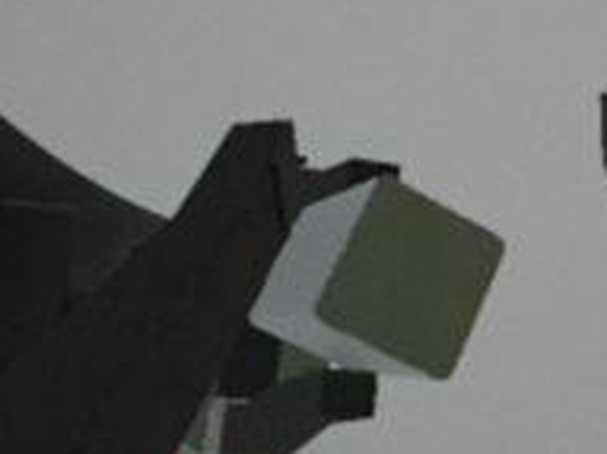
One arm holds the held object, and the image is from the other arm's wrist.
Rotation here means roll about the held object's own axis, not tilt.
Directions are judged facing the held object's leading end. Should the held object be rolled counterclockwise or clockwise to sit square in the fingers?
Counterclockwise

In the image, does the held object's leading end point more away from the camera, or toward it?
Toward

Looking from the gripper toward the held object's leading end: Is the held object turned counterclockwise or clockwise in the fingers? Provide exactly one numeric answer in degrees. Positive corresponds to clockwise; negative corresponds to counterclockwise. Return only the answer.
-20
